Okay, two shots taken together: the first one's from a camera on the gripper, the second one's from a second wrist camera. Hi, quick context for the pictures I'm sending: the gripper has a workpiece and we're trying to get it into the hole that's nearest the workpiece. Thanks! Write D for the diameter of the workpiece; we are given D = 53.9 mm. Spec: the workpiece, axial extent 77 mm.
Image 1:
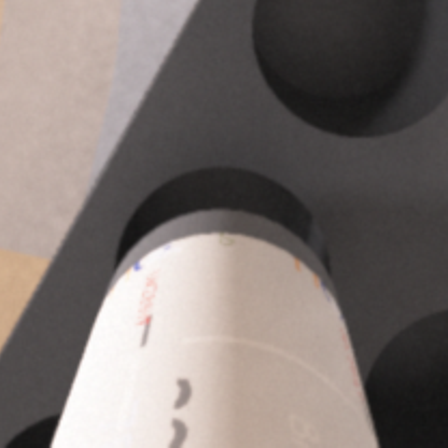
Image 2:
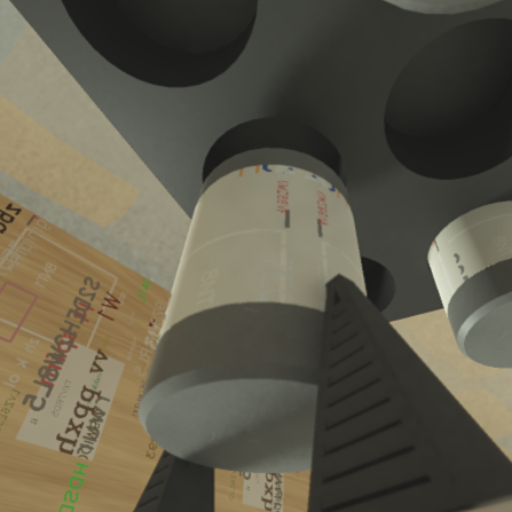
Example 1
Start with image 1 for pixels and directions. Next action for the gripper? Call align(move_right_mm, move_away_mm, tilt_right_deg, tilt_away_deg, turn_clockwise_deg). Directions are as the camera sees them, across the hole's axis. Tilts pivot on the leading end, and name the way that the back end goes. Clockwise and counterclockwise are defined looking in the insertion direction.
align(-0.5, -0.4, 0, 0, 0)
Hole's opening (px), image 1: [222, 275]
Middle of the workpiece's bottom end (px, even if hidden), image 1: [222, 323]
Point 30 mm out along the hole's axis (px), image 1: [217, 368]
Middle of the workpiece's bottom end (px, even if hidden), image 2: [275, 211]
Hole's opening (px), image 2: [274, 185]
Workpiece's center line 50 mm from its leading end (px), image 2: [268, 329]
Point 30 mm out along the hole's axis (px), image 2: [271, 237]
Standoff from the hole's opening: 1.67 cm
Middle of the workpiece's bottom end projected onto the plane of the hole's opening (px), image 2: [276, 184]
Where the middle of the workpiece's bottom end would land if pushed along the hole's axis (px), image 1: [223, 276]
